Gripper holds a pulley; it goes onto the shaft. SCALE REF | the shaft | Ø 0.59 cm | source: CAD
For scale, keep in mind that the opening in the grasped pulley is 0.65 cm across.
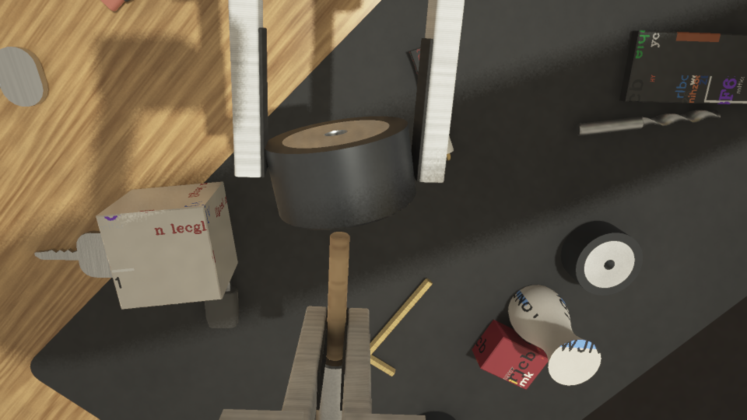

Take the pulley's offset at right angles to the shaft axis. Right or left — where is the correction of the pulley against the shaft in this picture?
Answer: Left
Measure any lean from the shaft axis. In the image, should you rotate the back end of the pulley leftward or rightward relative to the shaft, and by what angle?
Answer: Rightward, 12°
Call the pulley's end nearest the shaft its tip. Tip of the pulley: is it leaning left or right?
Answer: Right.
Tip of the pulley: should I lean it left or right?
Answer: Left.
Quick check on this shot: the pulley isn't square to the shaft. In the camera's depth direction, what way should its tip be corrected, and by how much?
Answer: Toward the camera, 3°
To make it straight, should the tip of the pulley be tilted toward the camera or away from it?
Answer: The tip should be tilted 3° toward the camera.
